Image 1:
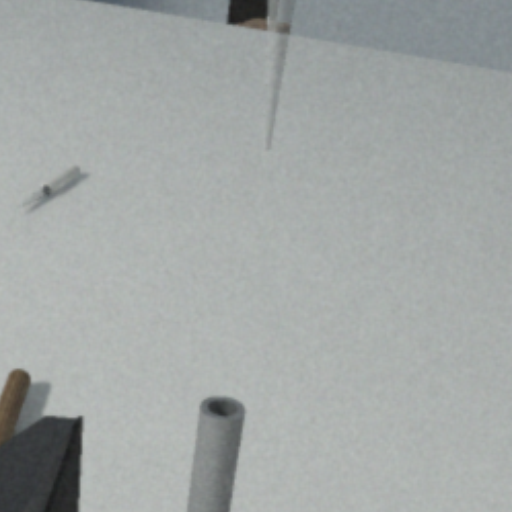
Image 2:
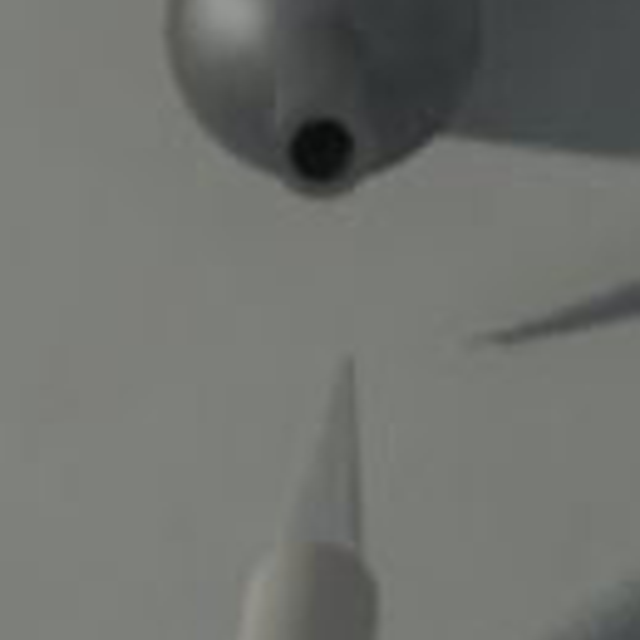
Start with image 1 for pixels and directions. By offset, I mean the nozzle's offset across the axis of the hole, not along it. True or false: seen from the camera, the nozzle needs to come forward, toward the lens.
True
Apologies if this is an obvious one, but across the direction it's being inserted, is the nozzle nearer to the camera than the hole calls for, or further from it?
further
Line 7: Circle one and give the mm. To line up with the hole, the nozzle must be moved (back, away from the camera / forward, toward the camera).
Forward, toward the camera, 1.6 mm
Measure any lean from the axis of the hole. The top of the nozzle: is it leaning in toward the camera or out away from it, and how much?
In toward the camera, 2 degrees
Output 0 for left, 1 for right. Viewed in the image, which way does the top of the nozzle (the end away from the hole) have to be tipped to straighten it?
1
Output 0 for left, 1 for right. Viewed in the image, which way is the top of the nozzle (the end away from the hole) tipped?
0
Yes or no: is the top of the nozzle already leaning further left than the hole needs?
yes
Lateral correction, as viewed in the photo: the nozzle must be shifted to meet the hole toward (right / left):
Left
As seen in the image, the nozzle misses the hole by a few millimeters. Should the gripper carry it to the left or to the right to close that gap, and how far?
To the left, 1.4 mm
